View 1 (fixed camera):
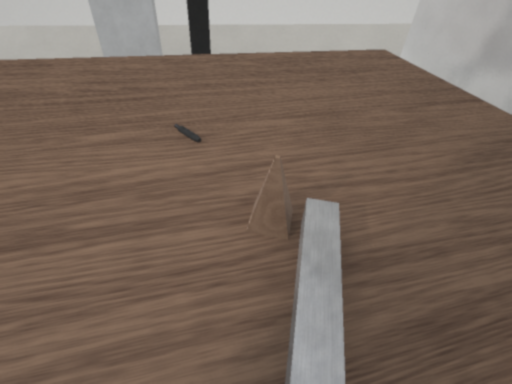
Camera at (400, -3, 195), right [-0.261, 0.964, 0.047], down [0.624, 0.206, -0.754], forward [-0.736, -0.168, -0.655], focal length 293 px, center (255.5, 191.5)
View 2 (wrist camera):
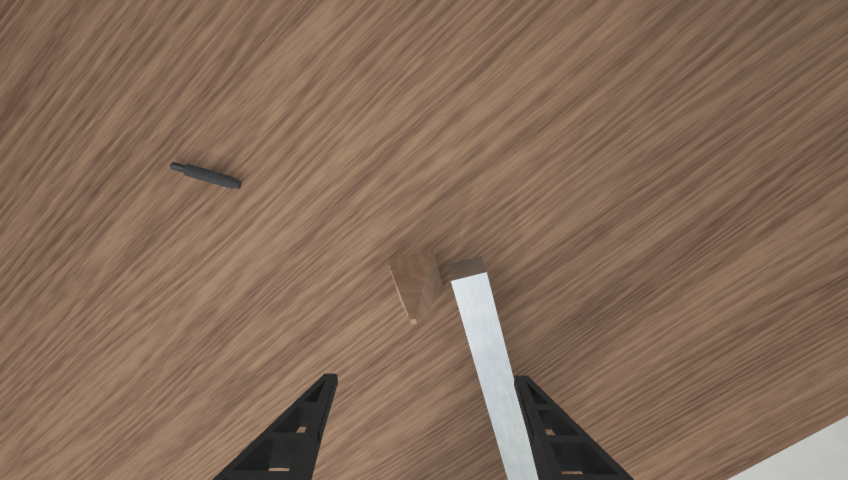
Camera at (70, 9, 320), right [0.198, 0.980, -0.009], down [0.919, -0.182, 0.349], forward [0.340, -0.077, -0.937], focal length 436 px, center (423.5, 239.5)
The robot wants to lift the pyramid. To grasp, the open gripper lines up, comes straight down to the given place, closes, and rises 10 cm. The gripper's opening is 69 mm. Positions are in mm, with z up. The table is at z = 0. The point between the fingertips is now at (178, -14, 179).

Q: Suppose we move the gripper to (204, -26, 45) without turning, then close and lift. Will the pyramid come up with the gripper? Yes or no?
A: No
